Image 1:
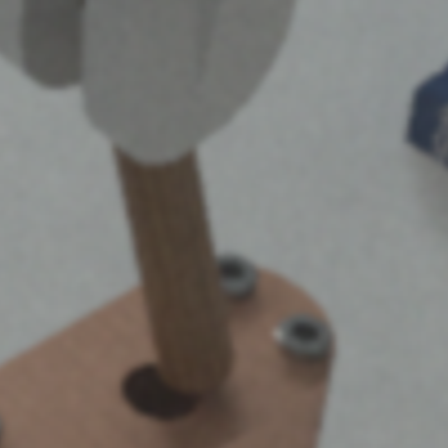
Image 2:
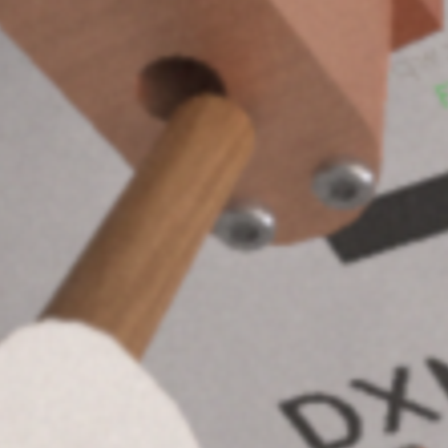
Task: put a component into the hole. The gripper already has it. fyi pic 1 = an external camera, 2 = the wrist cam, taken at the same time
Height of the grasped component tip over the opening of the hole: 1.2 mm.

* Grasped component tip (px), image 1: (196, 360)
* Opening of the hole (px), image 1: (161, 391)
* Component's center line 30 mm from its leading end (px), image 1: (159, 174)
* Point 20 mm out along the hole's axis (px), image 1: (183, 243)
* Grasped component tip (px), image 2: (211, 134)
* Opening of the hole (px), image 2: (181, 91)
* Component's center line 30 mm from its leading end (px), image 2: (102, 318)
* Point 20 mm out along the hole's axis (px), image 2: (143, 254)
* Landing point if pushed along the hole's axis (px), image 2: (213, 125)
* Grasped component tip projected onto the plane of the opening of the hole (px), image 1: (194, 369)
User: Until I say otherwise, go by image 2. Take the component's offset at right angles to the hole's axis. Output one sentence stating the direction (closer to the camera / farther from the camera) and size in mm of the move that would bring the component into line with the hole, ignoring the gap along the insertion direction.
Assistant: Move it 3.2 mm closer to the camera.
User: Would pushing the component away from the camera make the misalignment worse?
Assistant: Yes
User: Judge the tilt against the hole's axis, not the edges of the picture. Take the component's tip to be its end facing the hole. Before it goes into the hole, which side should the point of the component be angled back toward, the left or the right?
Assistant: It should be angled back toward the left.
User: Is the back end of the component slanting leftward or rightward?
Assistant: It slants leftward.
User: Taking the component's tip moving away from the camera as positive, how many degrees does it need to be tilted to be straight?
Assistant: -13°
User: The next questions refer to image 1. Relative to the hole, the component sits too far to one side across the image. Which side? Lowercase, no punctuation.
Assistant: right
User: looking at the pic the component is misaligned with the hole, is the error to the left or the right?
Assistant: to the right
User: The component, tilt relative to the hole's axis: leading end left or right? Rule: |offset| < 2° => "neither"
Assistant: Right
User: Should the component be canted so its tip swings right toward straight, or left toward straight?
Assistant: Left
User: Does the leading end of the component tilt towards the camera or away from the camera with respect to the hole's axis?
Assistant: Away
